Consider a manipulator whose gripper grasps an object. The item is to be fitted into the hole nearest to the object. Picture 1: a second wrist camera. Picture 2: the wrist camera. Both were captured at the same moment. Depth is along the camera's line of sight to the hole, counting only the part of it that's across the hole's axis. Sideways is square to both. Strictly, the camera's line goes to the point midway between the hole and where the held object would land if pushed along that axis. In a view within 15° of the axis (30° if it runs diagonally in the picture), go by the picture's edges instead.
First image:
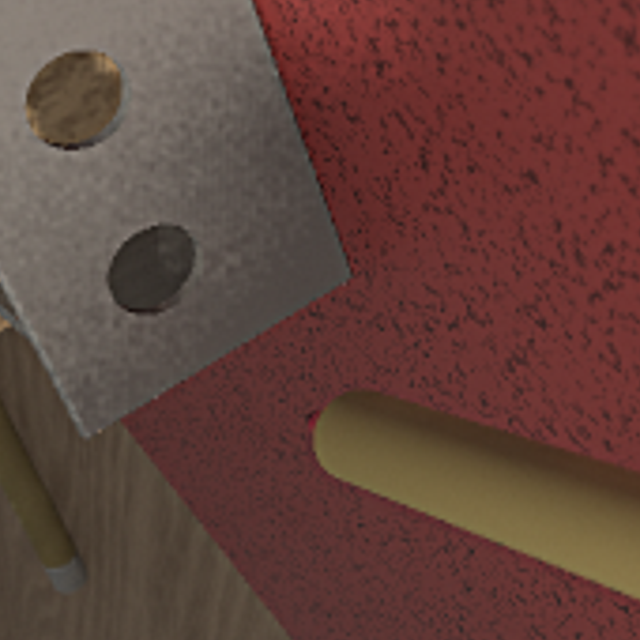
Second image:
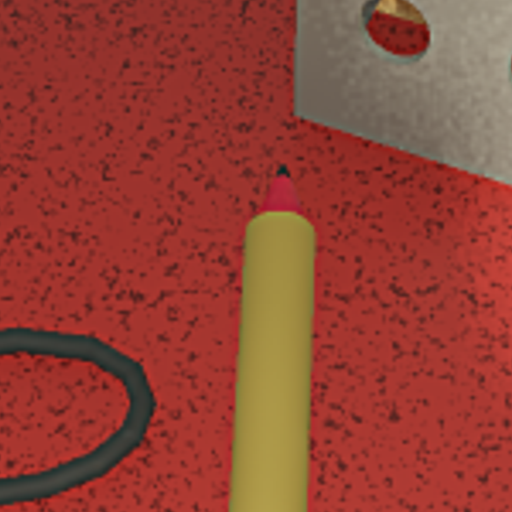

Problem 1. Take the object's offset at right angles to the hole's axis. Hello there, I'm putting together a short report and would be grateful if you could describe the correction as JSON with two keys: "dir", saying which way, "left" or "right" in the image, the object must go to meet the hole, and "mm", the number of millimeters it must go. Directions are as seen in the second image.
{"dir": "right", "mm": 4.5}
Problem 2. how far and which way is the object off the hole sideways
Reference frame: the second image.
4.5 mm left
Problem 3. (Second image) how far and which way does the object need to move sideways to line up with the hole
4.5 mm right
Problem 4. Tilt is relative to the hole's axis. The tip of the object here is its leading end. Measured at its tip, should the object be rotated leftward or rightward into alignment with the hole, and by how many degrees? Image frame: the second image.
Rightward, 20°
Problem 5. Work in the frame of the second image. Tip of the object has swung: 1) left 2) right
1
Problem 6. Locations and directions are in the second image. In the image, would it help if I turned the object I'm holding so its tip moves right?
Yes
